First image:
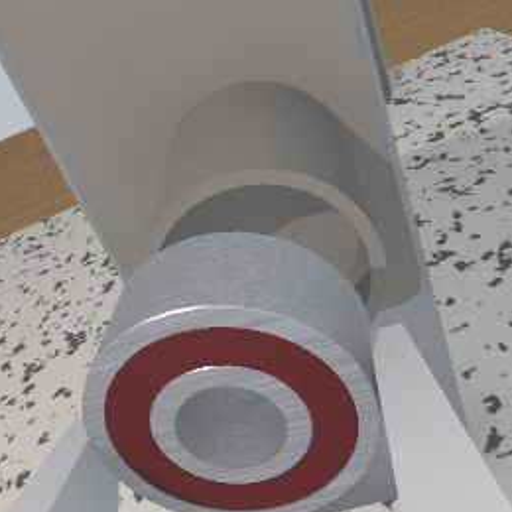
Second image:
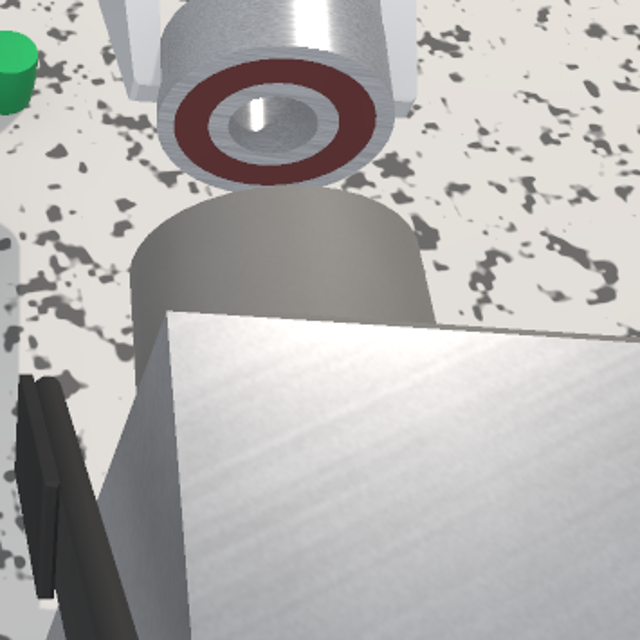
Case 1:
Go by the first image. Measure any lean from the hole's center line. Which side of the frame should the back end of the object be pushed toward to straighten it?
Right
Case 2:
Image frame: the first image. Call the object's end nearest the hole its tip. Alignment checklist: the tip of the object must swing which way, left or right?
left
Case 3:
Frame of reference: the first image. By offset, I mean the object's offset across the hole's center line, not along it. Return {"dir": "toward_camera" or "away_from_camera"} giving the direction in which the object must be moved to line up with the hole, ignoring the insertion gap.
{"dir": "away_from_camera"}
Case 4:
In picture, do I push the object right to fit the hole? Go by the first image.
Yes
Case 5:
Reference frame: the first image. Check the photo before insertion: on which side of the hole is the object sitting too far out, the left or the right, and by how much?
The left, 4.3 mm
